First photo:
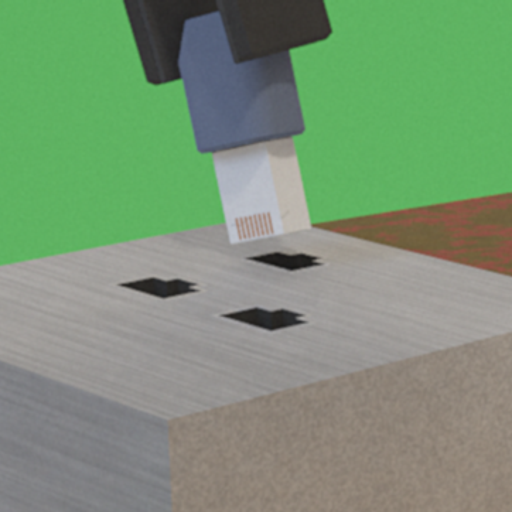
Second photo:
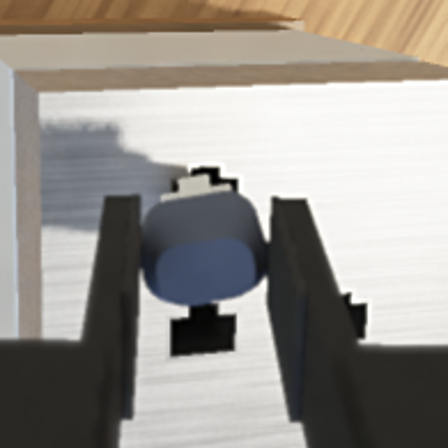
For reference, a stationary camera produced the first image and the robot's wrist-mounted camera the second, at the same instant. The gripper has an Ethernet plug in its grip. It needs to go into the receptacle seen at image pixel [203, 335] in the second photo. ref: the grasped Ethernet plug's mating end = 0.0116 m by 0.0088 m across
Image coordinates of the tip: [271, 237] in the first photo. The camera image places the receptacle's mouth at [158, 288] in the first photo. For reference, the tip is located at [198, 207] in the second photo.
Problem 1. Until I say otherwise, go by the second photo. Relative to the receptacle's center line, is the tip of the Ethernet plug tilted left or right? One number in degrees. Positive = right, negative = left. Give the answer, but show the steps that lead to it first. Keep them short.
Tip at [198, 207]
30 mm back along its center line: [204, 260]
If it were straight, that would be at [261, 258]
The difference has a component of 55.0 px left
At about 6.72 px/mm, that's 55.0 / 6.72 = 8.2 mm
Its rear end leans asin(8.2 / 30) = 16° that way, so its tip points right
So: 16
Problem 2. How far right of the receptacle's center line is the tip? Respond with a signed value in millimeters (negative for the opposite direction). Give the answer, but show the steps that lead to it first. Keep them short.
Tip at [198, 207], receptacle at [203, 335]
Gap along the axis ≈ 3.7 mm
Pushed straight in, it lands at [192, 202]
Its miss has a component of 12.8 px left
Scale that way ≈ 5.51 px/mm
Offset = 12.8 / 5.51 = 2.3 mm
So: -2.3
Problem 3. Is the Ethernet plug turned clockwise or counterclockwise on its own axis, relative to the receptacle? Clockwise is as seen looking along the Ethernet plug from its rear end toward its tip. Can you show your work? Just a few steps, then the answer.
Across its tip, its midline runs from [164, 213] to [232, 202]
Matched to the receptacle, that would run from [163, 207] to [233, 208]
So it's rolled about 10° counterclockwise
So: counterclockwise
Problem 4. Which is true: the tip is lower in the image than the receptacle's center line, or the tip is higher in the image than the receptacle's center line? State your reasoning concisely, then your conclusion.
Tip at [198, 207], receptacle at [203, 335]
Gap along the axis ≈ 3.7 mm
Pushed straight in, it lands at [192, 202]
Its miss has a component of 133.2 px up in the image
Scale that way ≈ 5.5 px/mm
Offset = 133.2 / 5.5 = 24.2 mm
So: higher
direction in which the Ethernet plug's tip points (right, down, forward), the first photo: [0.19, 0.97, 0.14]
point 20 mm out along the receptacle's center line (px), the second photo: [241, 378]
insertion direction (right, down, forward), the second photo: [-0.25, -0.23, 0.94]
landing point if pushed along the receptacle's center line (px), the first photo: [271, 259]
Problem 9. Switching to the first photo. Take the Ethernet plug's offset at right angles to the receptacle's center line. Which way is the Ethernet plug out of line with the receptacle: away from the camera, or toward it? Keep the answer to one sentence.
It is out of line away from the camera.
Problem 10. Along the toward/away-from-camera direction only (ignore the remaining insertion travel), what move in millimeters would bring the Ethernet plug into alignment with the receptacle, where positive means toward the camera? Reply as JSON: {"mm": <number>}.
{"mm": 16.7}
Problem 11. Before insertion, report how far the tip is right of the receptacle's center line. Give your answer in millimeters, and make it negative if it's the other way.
17.7
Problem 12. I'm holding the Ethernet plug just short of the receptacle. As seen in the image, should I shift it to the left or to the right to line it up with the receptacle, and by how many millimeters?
To the left, 17.7 mm
